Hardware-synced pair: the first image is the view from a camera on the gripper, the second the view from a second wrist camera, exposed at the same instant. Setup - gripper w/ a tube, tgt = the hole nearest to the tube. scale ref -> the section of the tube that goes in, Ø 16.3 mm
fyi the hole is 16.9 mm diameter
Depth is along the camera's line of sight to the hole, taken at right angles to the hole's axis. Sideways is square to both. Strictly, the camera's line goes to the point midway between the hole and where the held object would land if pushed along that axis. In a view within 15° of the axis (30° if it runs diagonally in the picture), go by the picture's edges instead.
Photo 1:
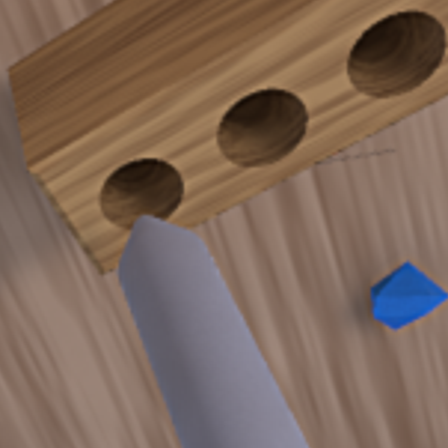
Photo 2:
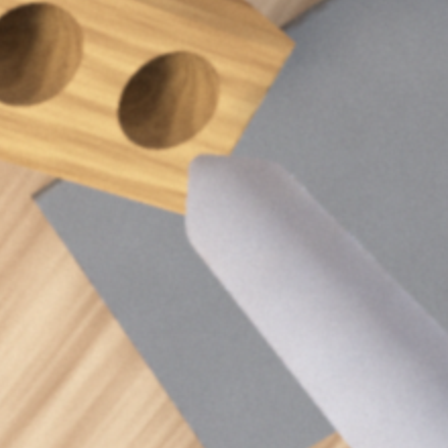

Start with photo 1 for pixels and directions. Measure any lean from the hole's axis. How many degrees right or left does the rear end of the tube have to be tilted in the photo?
3° left.
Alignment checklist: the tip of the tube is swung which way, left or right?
left
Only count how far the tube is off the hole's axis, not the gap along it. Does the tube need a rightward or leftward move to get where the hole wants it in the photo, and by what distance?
Rightward, 1 mm
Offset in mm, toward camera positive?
3 mm
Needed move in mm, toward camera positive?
-3 mm
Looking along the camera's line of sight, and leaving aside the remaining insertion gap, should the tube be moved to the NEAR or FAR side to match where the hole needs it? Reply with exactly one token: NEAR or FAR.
FAR
